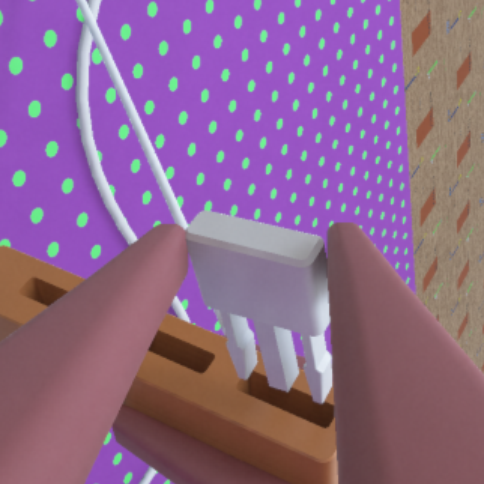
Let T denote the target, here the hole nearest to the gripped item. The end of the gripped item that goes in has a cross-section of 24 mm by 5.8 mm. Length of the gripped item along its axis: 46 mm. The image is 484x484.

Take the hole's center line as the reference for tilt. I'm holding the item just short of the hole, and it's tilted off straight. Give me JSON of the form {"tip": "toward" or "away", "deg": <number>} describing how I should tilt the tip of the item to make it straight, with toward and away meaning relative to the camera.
{"tip": "away", "deg": 4}

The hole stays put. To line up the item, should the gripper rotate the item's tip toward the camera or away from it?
Rotate the tip 4° away from the camera.

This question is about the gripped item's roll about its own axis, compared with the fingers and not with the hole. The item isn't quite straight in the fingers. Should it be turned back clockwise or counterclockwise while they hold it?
It should be turned back counterclockwise, 25 degrees.

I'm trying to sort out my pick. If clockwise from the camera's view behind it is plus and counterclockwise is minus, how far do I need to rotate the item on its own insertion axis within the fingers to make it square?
-25°

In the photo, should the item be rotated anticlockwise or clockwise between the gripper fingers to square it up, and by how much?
It should be rotated 25° anticlockwise between the fingers.

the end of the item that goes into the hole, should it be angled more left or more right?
left

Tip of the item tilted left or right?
Right

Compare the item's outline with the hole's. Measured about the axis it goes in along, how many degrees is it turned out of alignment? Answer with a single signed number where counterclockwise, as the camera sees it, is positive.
+2 degrees
